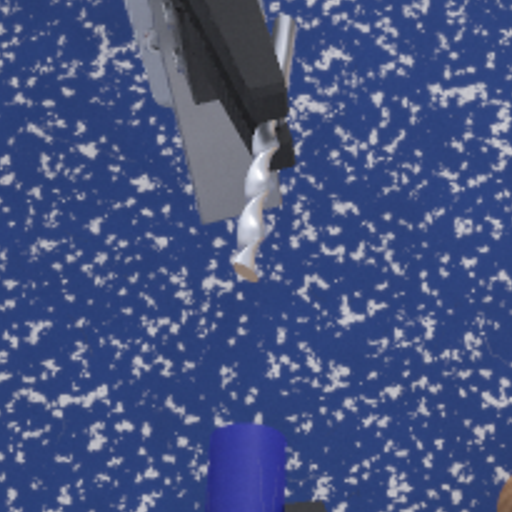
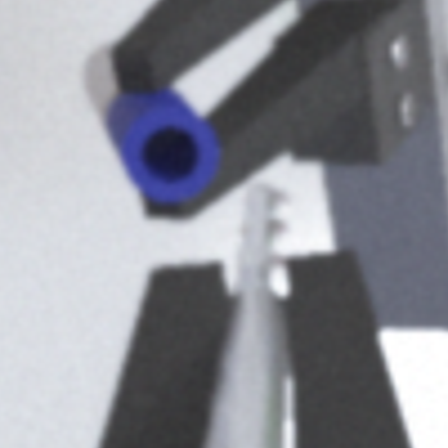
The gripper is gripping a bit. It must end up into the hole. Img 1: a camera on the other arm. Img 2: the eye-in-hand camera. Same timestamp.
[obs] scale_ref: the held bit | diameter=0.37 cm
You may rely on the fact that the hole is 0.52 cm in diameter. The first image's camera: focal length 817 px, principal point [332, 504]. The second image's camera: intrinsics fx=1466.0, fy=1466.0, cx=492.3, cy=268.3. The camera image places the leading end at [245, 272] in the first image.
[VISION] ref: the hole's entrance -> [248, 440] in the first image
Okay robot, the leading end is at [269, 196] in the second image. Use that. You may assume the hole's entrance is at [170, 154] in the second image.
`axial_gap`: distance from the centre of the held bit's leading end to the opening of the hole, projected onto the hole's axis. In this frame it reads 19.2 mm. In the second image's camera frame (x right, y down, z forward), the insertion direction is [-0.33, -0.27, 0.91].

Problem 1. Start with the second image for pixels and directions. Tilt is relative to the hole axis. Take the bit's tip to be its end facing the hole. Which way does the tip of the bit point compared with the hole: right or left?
Right
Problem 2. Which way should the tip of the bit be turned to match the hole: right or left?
Left
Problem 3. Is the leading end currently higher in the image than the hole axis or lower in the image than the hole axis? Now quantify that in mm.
Higher, 0.1 mm
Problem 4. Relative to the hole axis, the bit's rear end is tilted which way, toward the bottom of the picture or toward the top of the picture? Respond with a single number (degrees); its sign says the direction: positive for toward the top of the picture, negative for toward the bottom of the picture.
+0.9
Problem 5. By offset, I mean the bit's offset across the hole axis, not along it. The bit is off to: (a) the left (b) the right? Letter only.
b
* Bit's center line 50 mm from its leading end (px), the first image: [281, 49]
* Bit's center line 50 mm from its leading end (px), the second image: [247, 430]
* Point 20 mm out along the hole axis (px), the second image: [204, 205]
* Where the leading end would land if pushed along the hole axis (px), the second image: [228, 150]
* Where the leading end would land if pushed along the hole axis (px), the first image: [237, 419]
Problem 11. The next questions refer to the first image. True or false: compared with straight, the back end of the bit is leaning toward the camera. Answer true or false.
false
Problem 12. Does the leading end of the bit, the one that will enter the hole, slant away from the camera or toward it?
toward
